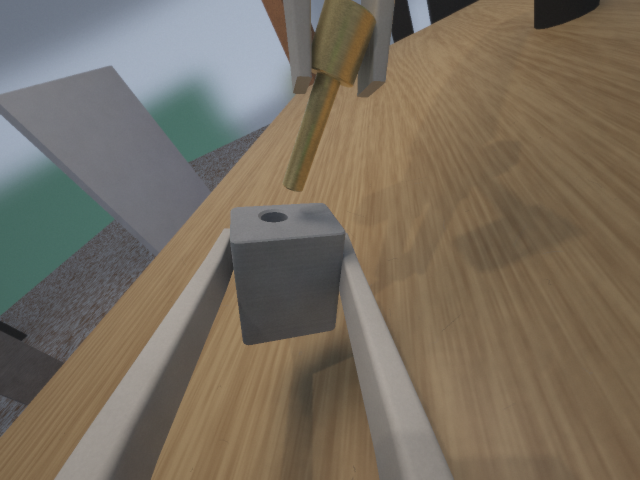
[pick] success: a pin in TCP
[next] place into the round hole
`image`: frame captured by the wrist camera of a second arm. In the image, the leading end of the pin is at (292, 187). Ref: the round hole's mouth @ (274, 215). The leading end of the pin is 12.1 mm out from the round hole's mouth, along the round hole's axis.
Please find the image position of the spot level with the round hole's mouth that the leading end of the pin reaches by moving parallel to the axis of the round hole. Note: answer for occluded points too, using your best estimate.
(292, 214)

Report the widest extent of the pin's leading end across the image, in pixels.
19 px

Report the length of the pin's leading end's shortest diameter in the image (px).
5 px

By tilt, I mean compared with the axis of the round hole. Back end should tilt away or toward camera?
toward

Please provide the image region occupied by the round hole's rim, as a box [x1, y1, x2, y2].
[260, 210, 287, 221]

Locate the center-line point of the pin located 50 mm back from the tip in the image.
(337, 51)

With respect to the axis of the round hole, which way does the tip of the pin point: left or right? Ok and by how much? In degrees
left, 17.8°

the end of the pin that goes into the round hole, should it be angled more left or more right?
right

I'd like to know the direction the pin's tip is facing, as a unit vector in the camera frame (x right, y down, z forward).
[-0.35, 0.85, 0.40]

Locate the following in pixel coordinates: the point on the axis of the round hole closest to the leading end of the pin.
(273, 188)
